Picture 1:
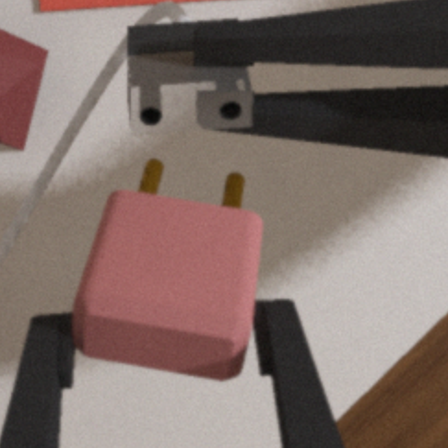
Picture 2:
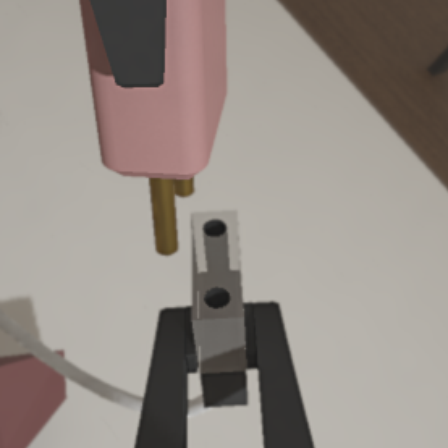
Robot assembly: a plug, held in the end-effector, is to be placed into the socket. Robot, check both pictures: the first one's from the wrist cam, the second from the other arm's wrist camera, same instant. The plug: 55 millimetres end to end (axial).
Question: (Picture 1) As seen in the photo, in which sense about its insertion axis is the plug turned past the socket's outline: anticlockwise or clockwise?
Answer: clockwise

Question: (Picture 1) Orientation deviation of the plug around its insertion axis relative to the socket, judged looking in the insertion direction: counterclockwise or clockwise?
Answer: clockwise

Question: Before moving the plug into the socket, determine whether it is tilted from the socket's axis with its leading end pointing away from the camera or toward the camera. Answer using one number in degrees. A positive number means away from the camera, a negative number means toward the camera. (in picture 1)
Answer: 2

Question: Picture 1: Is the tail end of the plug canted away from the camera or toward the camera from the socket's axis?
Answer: Toward

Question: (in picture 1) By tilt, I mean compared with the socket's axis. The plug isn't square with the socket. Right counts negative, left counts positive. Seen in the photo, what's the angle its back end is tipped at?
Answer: 11°

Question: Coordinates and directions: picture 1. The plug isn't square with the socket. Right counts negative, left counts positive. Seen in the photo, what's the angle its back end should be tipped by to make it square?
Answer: -11°

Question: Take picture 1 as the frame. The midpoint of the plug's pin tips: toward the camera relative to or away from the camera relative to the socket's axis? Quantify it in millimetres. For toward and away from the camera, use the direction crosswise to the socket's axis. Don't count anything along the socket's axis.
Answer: Away, 7 mm

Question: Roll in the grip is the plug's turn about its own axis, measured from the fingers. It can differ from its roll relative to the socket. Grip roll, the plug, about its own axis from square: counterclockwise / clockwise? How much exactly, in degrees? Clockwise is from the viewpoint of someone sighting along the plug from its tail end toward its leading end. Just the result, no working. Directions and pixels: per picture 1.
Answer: Clockwise, 9°

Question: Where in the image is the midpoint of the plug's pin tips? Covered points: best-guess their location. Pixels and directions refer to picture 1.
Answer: [195, 171]

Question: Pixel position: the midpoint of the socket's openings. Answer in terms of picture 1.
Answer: [190, 113]

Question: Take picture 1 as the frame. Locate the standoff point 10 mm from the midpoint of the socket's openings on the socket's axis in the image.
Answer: [193, 138]

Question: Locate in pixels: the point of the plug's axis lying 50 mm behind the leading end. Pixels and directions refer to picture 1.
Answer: [160, 330]

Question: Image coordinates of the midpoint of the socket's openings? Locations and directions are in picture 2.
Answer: [216, 261]

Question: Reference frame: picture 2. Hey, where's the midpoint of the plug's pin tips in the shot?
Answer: [176, 220]

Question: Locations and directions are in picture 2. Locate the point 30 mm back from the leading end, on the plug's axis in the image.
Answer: [165, 79]

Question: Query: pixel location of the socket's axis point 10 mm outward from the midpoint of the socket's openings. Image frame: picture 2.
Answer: [213, 229]

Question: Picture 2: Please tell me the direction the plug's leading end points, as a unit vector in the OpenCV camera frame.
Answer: [0.00, 0.80, 0.60]

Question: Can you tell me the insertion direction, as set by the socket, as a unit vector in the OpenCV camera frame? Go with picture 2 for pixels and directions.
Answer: [0.03, 0.67, 0.74]

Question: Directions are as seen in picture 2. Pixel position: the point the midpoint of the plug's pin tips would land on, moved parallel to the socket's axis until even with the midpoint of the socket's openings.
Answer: [182, 263]

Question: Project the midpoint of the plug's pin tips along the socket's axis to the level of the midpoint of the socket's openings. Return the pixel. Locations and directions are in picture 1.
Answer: [191, 137]
